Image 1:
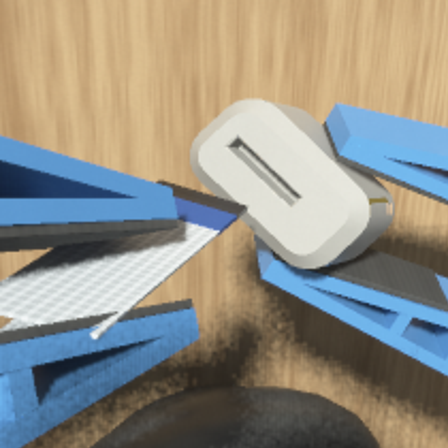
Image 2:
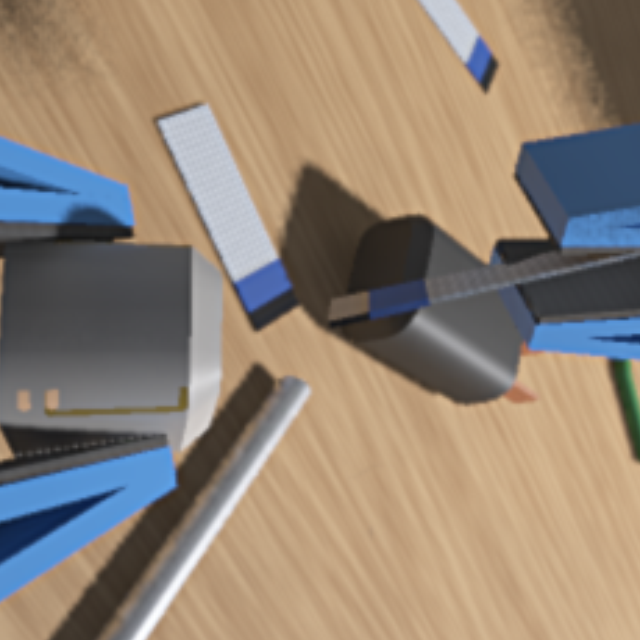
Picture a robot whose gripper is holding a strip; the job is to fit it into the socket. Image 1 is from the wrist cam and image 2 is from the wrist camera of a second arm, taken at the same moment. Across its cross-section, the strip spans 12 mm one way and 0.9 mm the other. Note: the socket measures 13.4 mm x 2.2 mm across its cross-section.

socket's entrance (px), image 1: (263, 172)
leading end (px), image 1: (204, 195)
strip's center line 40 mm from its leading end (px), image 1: (34, 320)
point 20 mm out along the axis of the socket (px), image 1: (198, 169)
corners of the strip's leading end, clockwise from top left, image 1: (160, 179), (248, 206), (247, 211), (158, 184)
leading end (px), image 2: (330, 313)
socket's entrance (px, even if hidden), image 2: (212, 361)
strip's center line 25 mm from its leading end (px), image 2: (561, 261)
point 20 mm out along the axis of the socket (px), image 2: (420, 358)
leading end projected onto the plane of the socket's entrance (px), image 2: (213, 312)
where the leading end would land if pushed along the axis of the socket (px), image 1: (239, 194)

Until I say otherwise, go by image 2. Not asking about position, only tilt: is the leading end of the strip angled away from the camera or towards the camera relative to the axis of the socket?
away

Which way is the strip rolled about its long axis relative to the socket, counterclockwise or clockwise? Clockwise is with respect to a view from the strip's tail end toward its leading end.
counterclockwise

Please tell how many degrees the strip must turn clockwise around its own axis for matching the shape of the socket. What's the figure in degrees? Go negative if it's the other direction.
25

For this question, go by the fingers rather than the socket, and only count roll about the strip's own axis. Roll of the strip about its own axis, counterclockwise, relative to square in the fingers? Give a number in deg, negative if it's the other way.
-30

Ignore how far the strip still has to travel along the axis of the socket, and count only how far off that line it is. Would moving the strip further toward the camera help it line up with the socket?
Yes

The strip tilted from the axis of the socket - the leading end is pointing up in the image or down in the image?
down
